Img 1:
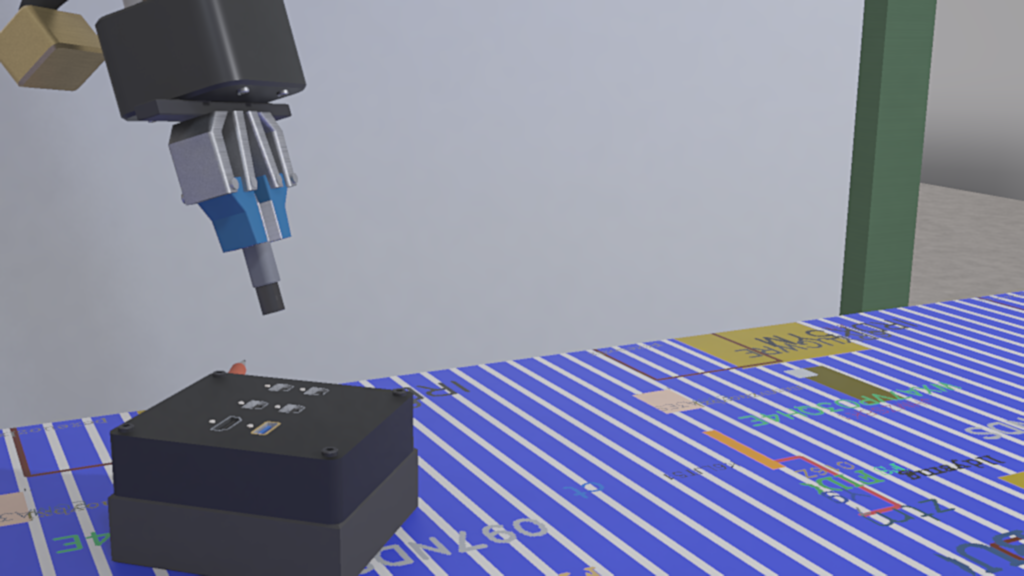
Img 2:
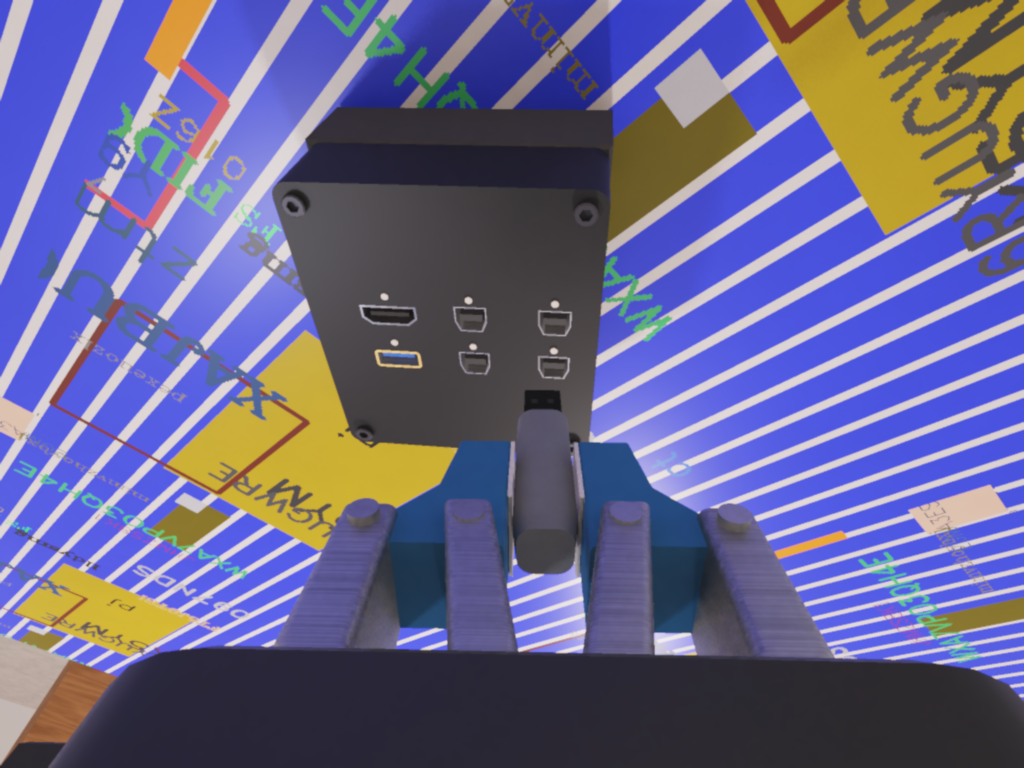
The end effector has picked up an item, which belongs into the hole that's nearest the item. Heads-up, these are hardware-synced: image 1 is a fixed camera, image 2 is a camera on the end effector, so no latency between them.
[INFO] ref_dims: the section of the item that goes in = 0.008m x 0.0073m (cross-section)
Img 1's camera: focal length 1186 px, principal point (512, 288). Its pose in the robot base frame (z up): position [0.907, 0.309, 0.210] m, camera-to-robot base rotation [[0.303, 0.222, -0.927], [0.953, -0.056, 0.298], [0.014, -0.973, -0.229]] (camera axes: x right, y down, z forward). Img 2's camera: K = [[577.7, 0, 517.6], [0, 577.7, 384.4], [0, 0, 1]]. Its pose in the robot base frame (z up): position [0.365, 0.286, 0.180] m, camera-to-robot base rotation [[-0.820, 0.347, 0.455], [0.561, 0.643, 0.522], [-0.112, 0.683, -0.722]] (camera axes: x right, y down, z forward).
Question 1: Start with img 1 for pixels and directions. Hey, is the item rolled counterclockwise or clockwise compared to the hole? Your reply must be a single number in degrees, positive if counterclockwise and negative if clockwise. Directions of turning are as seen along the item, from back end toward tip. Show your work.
Across its tip, its midline runs from (267, 314) to (282, 310)
Matched to the hole, that would run from (267, 314) to (282, 310)
So it's rolled about 0°
So: 0

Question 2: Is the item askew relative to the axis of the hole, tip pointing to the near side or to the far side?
near side

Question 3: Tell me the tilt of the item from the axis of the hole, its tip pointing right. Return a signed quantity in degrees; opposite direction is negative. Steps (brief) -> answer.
Tip at (274, 312)
20 mm back along its center line: (261, 265)
If it were straight, that would be at (273, 265)
The difference has a component of 11.5 px left
At about 2.47 px/mm, that's 11.5 / 2.47 = 4.7 mm
Its back end leans asin(4.7 / 20) = 14° that way, so its tip points right
So: 14
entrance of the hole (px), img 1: (281, 387)
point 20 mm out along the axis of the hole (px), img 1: (280, 342)
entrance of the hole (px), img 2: (554, 323)
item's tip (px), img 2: (542, 403)
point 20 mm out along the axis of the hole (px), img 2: (549, 372)
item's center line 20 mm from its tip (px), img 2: (543, 450)
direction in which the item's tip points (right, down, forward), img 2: [0.03, -0.43, 0.90]
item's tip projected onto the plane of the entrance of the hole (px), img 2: (551, 318)
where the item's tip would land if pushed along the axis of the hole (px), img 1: (277, 388)
